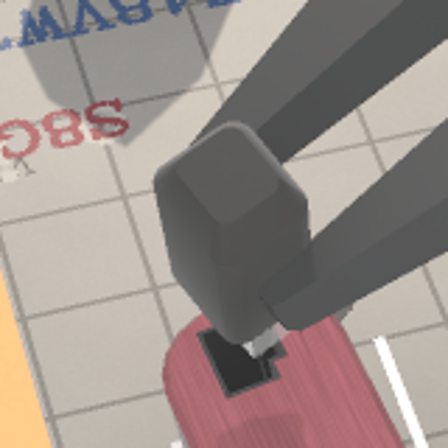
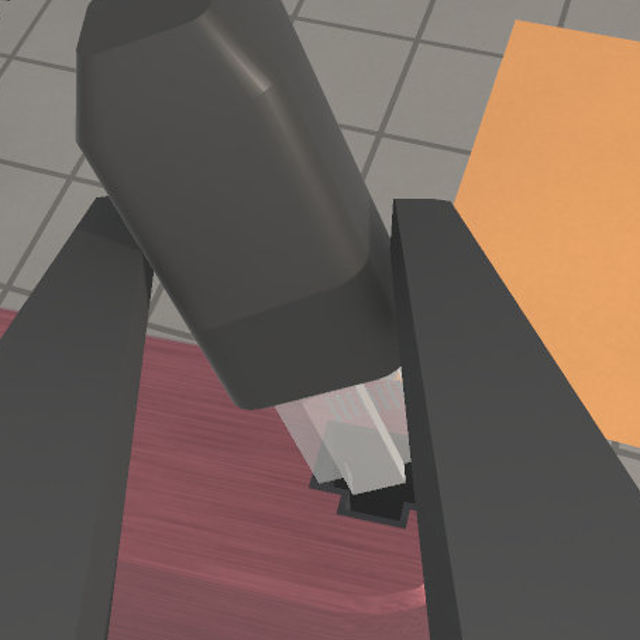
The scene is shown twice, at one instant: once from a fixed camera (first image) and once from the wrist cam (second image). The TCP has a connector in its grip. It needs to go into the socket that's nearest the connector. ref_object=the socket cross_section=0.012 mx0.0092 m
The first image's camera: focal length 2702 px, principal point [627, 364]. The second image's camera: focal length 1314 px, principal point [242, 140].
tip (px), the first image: [247, 315]
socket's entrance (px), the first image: [238, 355]
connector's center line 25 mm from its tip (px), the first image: [238, 251]
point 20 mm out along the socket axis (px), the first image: [212, 266]
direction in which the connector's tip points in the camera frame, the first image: [-0.08, 0.32, 0.94]
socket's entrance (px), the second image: [384, 466]
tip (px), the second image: [377, 443]
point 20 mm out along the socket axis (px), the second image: [387, 336]
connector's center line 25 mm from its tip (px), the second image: [278, 255]
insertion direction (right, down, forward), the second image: [0.06, 0.75, 0.66]
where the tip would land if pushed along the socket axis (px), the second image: [376, 490]
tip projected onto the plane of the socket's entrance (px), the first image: [257, 348]
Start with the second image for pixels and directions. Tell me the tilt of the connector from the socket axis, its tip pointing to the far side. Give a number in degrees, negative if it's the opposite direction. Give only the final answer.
-4
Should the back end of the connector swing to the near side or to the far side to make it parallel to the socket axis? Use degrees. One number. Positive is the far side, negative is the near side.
-4
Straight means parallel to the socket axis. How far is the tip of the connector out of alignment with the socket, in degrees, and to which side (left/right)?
20 degrees, right
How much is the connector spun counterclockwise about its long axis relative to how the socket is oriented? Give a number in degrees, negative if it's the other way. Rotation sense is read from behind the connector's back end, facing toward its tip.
+15
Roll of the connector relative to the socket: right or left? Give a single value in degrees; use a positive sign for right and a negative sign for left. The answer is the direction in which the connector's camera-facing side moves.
+15
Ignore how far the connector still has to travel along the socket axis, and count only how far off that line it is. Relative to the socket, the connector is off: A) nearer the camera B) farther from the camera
A
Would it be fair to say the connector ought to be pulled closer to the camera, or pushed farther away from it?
pushed
